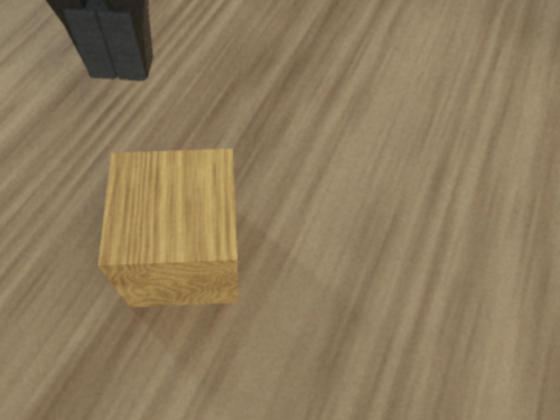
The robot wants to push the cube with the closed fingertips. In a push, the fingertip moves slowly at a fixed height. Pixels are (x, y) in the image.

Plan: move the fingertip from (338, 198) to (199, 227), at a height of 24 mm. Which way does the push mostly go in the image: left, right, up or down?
left

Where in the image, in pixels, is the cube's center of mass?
(178, 232)

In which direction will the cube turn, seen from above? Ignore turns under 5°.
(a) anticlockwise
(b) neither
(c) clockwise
b
